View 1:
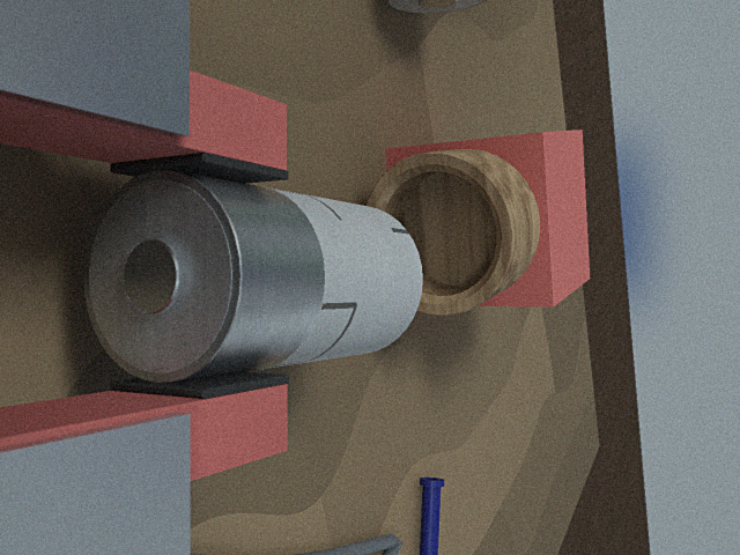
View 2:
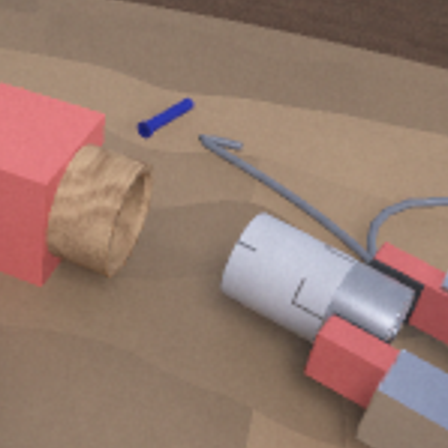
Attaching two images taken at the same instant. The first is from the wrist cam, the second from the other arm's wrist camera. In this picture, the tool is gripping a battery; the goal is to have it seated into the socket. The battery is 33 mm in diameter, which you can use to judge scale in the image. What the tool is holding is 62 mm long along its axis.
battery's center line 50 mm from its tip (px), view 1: (204, 277)
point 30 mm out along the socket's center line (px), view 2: (207, 247)
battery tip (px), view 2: (244, 253)
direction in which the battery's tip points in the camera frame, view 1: [0.49, 0.01, 0.87]
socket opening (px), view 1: (433, 235)
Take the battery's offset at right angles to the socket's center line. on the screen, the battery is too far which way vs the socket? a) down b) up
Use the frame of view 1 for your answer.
a
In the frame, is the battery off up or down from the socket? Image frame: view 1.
down
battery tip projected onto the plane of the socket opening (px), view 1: (434, 250)
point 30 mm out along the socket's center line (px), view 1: (382, 252)
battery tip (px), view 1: (356, 279)
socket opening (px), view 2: (131, 220)
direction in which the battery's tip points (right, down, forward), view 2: [-0.76, -0.46, 0.45]
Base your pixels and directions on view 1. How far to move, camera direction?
1.3 mm toward the camera.
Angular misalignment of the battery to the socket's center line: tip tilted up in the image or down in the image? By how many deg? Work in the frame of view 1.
down, 11°
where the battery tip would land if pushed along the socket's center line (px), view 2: (135, 214)
